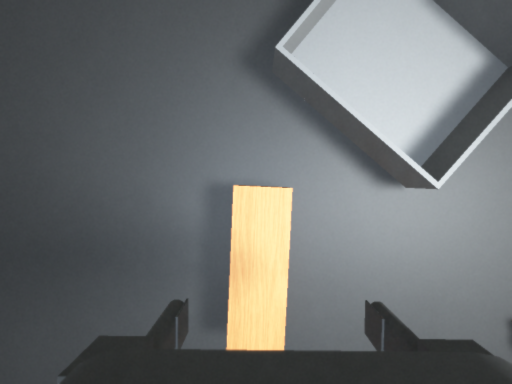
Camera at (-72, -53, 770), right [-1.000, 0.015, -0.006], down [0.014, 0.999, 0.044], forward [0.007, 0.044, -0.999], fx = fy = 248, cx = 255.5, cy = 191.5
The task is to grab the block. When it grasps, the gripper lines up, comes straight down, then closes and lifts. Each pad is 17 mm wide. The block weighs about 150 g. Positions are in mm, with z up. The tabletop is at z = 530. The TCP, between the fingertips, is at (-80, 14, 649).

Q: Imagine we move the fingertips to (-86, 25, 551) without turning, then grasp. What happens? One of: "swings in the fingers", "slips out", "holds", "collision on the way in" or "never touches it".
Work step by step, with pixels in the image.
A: Open fingertips: (225, 267) and (323, 268)
Their height above the table: 21 mm
Way in: clear.
The fingers overlap it by 17 mm from their tips.
Width at the pads: 48 mm
Once gripped, the pads press on it head-on.
Weight: about 150 g
Center of mass: (258, 263), 3 mm horizontally from the middle of where it's gripped
The pads can hold that.
Answer: holds

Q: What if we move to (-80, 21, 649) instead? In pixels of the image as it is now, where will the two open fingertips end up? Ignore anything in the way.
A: (189, 327) and (364, 328)

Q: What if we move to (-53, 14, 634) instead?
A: (147, 300) and (304, 302)
